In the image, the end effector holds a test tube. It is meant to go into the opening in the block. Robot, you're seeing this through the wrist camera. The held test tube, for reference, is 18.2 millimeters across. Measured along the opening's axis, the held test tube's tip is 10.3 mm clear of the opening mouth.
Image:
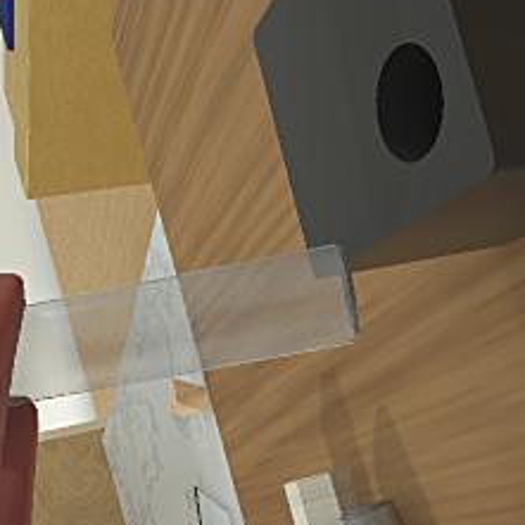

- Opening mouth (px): [407, 104]
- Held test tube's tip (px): [349, 292]
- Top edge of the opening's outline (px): [401, 44]
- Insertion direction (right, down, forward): [0.94, -0.19, 0.27]
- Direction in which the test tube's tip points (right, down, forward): [0.98, -0.18, -0.11]
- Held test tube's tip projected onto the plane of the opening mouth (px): [399, 283]
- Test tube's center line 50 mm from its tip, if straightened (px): [79, 343]
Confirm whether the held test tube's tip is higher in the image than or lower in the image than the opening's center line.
Lower
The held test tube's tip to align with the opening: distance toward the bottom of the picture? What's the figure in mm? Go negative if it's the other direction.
-30.6
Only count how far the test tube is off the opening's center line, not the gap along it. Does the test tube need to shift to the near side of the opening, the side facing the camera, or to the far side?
near
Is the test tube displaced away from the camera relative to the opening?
Yes
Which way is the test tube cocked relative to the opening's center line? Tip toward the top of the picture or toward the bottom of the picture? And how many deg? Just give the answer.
Up, 3 degrees
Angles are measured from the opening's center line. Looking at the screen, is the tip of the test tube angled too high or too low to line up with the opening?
Too high
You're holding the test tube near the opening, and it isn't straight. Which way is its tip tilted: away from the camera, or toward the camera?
toward
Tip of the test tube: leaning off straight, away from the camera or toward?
Toward
